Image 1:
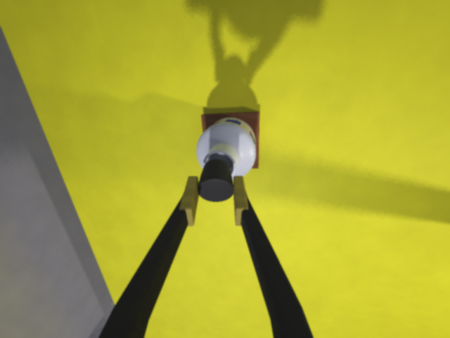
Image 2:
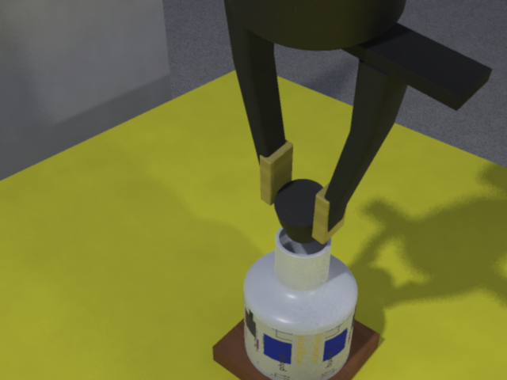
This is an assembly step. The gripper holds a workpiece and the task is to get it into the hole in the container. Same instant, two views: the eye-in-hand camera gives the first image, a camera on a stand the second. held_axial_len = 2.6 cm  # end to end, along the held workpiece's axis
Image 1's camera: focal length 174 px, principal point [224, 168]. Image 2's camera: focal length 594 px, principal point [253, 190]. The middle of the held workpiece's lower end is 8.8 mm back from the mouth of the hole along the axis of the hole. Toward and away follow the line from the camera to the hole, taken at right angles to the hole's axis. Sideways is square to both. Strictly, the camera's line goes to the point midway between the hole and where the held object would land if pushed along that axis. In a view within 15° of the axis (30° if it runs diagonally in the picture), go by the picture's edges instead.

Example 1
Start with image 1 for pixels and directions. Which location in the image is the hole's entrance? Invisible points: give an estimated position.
[219, 166]

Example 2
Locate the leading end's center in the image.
[216, 169]

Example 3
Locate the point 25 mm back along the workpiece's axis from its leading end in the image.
[215, 190]

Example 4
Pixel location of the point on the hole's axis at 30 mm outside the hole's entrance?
[212, 181]

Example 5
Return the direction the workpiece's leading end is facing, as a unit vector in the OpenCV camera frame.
[-0.01, -0.70, 0.72]

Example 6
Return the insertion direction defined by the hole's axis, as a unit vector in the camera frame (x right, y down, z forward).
[0.15, -0.39, 0.91]

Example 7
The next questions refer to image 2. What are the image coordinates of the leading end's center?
[304, 224]

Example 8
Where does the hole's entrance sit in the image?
[303, 238]

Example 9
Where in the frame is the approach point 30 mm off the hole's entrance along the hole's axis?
[306, 196]

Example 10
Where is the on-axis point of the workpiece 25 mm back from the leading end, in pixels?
[301, 202]

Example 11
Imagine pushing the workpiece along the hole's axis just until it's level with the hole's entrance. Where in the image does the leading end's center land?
[304, 236]

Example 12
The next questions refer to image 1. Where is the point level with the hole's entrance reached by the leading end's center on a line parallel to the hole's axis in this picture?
[218, 165]

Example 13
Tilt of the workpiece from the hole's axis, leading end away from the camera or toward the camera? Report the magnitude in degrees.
toward, 16°

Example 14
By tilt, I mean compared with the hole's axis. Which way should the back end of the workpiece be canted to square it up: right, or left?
It should be canted left.

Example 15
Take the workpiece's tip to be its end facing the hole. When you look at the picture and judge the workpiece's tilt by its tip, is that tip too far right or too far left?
The tip is too far left.
